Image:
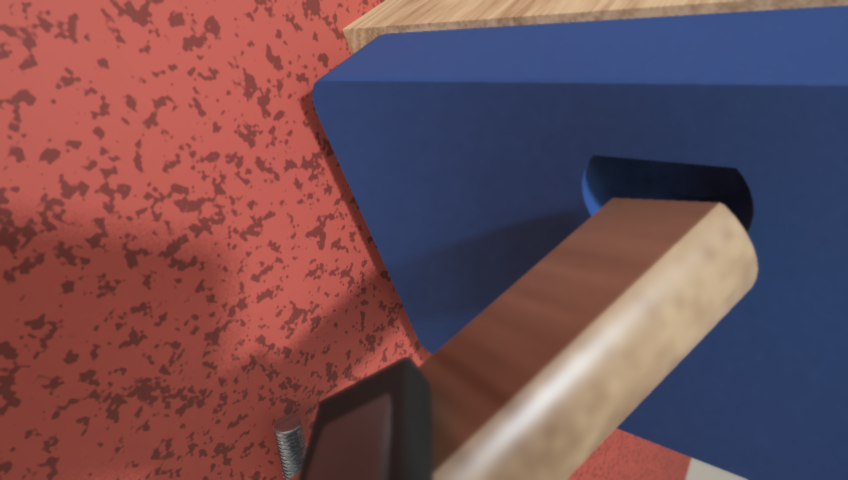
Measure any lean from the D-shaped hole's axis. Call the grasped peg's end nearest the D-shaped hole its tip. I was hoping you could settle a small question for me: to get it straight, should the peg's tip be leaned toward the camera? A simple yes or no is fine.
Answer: No
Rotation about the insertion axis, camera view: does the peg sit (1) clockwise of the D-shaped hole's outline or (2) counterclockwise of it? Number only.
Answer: 2
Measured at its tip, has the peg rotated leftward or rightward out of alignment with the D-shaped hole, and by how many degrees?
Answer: Rightward, 17°
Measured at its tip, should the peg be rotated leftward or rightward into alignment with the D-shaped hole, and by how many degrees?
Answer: Leftward, 17°
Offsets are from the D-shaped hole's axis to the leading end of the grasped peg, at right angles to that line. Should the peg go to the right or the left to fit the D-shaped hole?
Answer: It should go to the left.
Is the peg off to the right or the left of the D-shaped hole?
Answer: It's off to the right.
